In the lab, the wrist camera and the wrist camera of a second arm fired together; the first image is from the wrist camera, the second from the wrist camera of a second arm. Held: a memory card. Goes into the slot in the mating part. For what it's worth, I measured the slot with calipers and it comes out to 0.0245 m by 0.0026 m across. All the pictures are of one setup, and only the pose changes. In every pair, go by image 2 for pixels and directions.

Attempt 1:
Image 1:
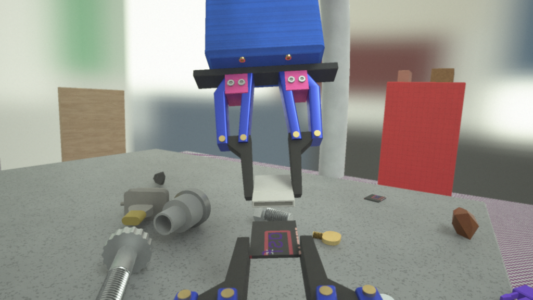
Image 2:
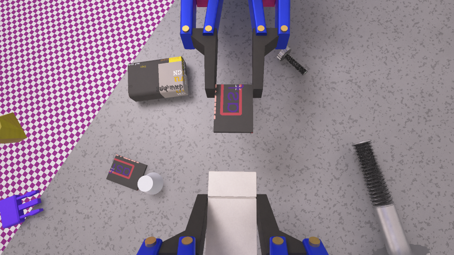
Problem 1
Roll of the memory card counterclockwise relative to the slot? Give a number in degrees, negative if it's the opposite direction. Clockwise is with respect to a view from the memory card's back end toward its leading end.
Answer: 0
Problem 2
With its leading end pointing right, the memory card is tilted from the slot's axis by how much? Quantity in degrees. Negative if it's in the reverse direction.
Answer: 0
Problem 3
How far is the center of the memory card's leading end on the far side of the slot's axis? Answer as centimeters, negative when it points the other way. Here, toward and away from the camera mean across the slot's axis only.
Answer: 0.00
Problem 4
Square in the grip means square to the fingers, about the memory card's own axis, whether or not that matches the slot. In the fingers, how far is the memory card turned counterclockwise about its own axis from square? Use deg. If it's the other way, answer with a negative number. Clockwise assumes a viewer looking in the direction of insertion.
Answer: 0
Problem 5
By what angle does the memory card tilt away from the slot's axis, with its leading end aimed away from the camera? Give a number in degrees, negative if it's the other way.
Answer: 0
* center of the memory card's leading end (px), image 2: (233, 132)

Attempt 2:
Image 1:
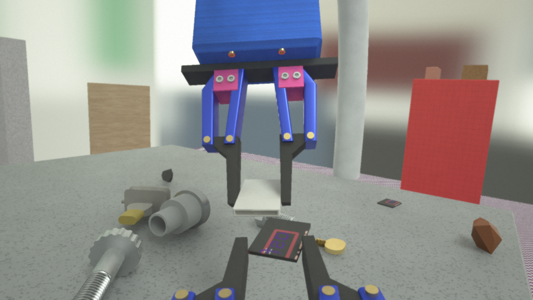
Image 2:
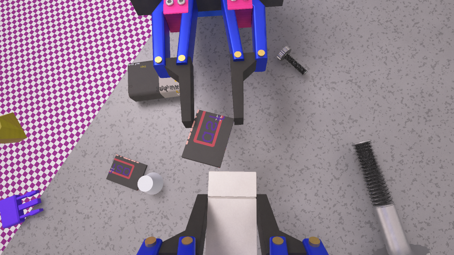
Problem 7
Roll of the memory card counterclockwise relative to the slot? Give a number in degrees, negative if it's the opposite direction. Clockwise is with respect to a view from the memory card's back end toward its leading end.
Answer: 0
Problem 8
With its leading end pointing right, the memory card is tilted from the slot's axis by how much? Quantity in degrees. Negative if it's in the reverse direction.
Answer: -15
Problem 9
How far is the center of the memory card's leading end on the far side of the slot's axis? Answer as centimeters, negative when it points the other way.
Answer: 0.38
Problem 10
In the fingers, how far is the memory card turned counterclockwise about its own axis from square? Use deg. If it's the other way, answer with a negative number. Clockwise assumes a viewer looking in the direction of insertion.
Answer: 0
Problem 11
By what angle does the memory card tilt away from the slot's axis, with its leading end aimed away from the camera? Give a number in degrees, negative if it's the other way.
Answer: 0
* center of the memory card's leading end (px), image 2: (200, 162)

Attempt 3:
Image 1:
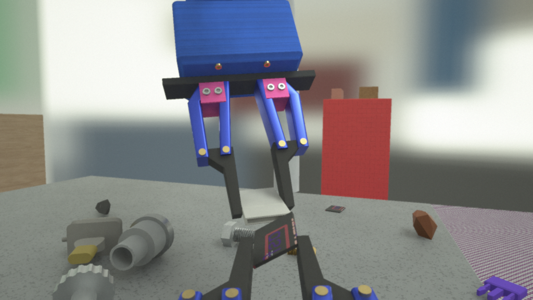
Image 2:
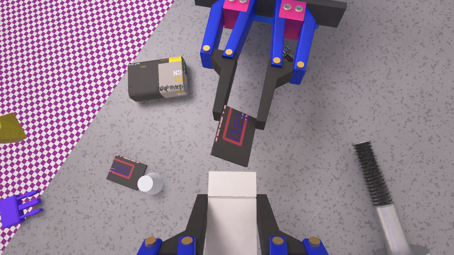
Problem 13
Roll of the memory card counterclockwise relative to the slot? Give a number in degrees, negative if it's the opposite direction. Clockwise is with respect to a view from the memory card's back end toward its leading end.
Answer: 29
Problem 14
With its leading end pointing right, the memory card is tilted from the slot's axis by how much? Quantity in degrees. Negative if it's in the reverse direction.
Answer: -12
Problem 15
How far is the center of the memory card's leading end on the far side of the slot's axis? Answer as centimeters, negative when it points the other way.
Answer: -0.04
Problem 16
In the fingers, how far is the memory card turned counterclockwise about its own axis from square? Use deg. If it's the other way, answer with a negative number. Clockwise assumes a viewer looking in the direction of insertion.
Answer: 29
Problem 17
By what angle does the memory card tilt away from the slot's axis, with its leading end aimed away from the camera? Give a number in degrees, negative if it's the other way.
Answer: -3
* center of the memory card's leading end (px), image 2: (229, 161)
